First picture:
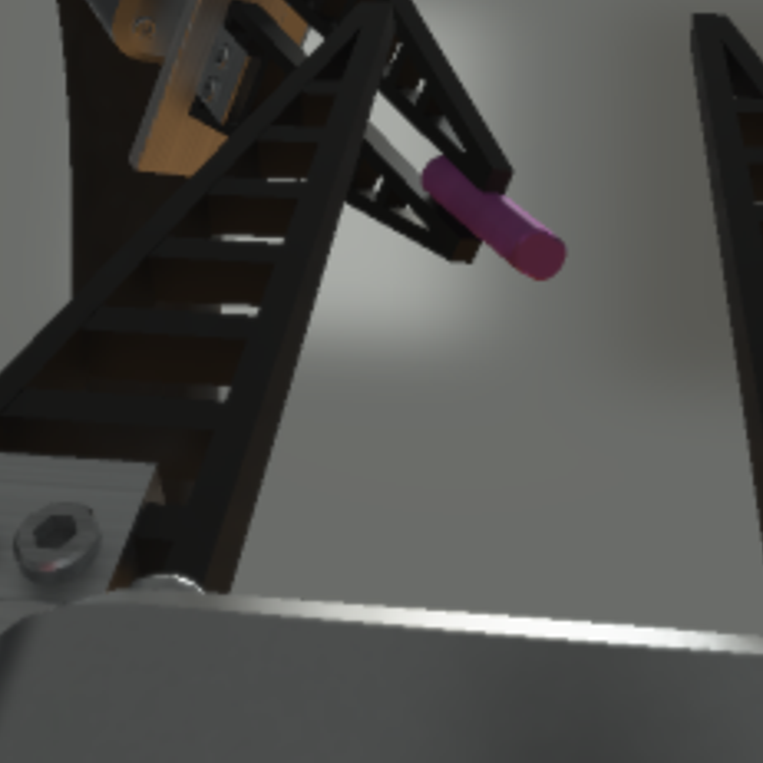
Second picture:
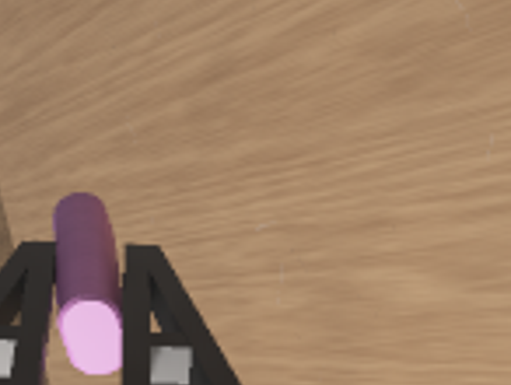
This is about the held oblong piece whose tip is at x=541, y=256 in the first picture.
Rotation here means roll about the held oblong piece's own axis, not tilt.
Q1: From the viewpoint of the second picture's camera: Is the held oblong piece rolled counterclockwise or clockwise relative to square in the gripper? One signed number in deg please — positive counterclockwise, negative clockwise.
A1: 18

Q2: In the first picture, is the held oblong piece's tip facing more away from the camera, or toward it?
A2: toward

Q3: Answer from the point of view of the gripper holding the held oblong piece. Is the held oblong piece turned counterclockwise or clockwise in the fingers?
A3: counterclockwise
